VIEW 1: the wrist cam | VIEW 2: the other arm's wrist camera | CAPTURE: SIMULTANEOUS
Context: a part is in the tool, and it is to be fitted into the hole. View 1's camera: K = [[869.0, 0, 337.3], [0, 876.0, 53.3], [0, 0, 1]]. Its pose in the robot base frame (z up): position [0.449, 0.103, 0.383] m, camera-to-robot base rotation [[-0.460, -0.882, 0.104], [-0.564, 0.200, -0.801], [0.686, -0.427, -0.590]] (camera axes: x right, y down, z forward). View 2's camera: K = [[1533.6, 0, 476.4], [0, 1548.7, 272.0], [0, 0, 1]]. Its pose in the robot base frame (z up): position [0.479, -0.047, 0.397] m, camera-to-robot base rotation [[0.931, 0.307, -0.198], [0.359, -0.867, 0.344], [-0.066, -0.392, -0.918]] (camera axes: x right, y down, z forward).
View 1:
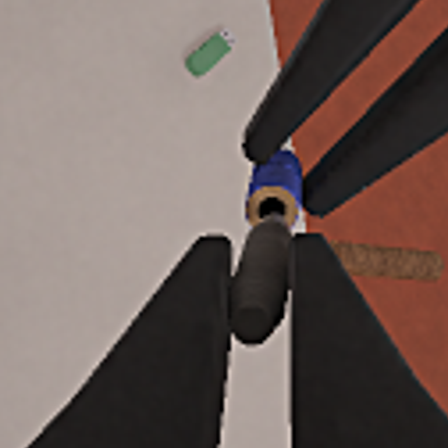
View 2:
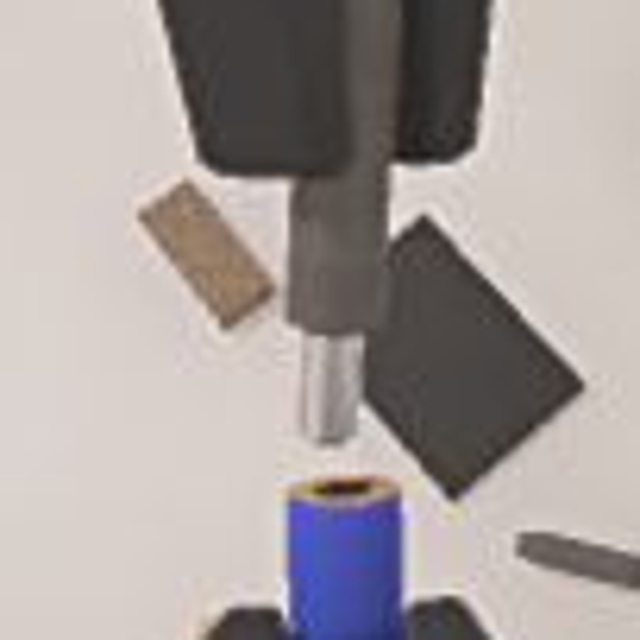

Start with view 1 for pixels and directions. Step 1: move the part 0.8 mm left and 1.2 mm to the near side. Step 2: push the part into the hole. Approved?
Not yet. Swing the part's tail end 6° to the far side, pivoting on its tip. Then make that move, and push it straight in.

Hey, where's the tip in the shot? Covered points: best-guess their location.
(274, 226)

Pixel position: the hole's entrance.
(272, 210)

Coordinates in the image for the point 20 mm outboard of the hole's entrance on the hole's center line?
(266, 255)

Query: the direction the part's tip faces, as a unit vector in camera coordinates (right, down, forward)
[0.00, -0.11, 0.99]

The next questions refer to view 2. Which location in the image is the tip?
(327, 440)

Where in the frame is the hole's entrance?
(343, 489)

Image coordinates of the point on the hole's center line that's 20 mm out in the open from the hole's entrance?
(337, 270)

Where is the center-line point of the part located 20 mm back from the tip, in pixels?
(338, 222)

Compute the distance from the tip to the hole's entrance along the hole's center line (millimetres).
4.4

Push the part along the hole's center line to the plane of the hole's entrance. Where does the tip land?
(328, 488)

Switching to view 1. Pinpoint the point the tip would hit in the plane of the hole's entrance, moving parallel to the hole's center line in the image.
(275, 217)
